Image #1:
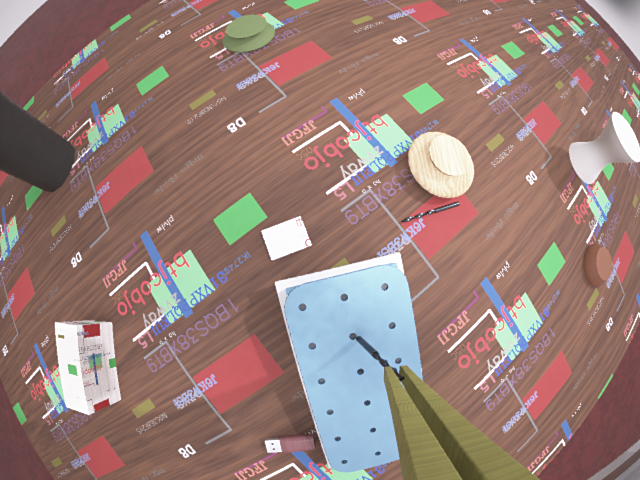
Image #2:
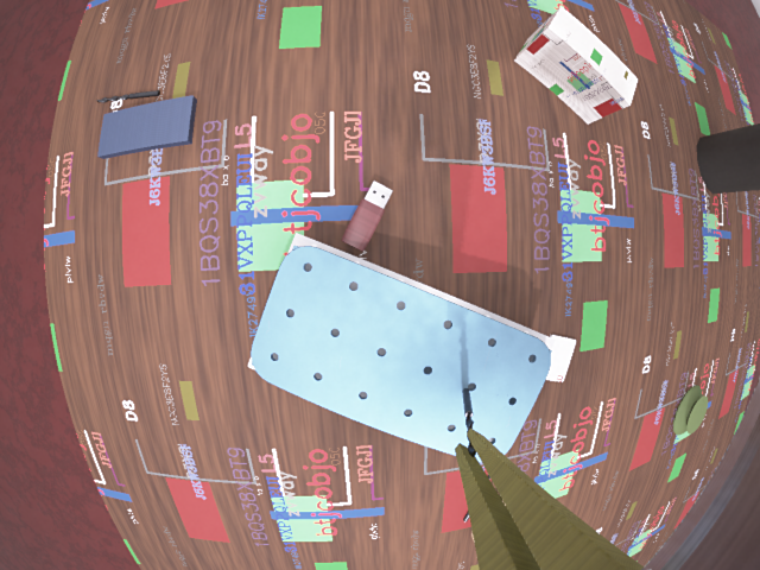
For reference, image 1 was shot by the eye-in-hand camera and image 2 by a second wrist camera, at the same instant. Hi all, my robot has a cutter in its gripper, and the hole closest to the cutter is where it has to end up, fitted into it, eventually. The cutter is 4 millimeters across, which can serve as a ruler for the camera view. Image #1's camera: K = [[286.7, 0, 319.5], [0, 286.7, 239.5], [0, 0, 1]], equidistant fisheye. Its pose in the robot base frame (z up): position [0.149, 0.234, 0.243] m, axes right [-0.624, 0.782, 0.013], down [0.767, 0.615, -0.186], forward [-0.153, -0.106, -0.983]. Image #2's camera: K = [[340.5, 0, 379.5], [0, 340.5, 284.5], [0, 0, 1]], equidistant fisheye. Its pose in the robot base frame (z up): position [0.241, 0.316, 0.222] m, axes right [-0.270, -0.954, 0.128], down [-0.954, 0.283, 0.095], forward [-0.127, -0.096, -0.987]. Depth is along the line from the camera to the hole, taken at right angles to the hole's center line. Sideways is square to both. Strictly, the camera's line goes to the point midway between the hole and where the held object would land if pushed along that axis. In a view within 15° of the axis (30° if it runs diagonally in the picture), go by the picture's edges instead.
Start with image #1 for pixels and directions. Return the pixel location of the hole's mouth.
(352, 336)
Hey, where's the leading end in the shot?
(358, 338)
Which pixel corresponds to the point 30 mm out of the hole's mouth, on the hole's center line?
(362, 354)
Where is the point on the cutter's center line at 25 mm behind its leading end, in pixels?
(375, 354)
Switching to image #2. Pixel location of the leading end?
(465, 391)
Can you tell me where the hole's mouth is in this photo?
(472, 386)
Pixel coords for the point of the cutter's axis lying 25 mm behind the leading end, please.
(468, 414)
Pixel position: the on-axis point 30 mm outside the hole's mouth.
(486, 407)
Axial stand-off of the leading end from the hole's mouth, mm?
0 mm
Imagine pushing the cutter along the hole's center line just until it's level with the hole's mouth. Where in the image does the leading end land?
(465, 390)
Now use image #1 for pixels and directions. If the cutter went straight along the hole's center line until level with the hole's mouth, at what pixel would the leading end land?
(358, 338)
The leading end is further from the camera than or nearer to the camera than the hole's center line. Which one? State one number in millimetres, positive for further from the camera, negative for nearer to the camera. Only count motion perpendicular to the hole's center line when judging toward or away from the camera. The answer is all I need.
3
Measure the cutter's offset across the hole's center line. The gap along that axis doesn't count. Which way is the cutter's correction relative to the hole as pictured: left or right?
Left
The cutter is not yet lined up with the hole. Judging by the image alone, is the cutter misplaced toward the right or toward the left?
Toward the right
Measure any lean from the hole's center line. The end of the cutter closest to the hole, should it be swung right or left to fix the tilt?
It should be swung right.
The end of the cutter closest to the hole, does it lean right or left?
It leans left.
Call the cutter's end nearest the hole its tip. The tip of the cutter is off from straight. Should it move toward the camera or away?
away
